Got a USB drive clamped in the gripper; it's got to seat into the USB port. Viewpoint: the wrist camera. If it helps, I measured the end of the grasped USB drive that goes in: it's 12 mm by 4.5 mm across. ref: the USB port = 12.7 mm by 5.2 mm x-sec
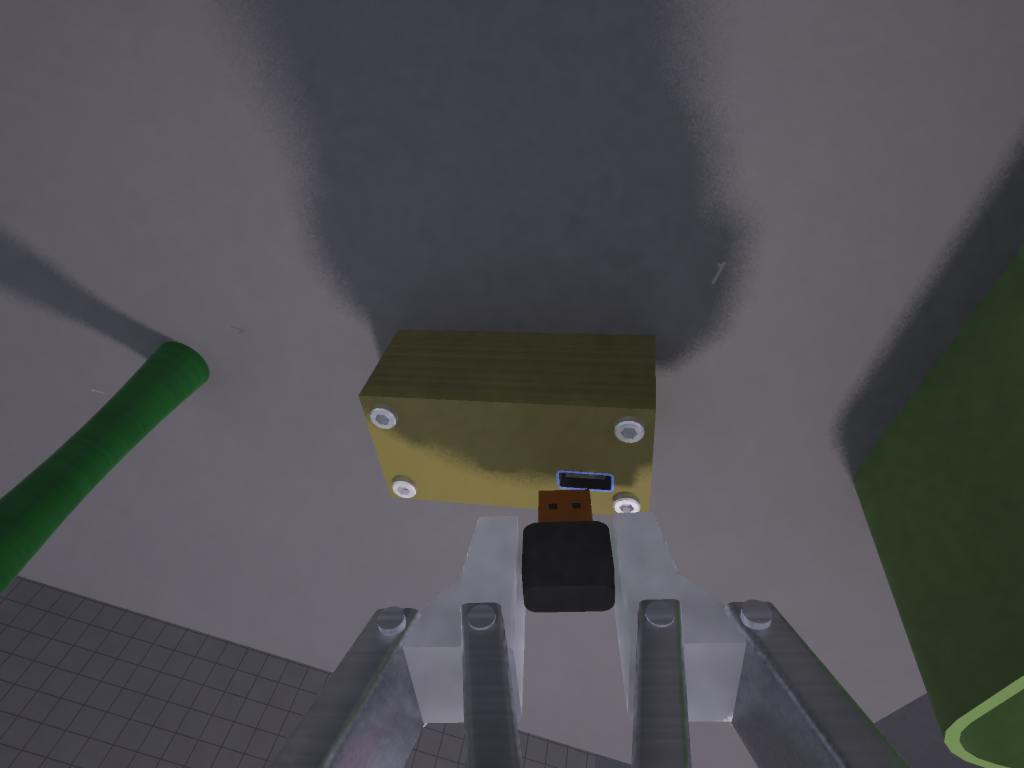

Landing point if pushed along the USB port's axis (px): (567, 475)
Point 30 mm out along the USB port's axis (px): (572, 589)

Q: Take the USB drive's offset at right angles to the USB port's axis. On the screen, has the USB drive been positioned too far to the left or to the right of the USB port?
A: It has been positioned too far to the left.

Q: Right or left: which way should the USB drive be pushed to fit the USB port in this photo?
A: It should be pushed to the right.
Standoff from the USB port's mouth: 6.7 mm

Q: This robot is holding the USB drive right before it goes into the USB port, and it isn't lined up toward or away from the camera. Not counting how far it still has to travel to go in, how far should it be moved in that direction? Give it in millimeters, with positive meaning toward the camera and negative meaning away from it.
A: -1.1 mm

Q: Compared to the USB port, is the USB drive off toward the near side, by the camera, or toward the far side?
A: Toward the near side, 1.1 mm.

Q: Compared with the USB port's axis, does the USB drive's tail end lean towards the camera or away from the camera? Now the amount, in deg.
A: 7.9° towards

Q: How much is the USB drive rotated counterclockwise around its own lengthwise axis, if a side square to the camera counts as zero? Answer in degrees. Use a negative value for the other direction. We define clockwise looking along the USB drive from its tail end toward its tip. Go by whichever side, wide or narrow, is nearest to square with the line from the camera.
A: 0.0

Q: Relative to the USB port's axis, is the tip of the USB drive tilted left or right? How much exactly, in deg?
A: 7.7° left
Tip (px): (564, 496)
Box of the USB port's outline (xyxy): [558, 472, 611, 490]
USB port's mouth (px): (585, 481)
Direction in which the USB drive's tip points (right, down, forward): [0.04, -0.51, 0.86]
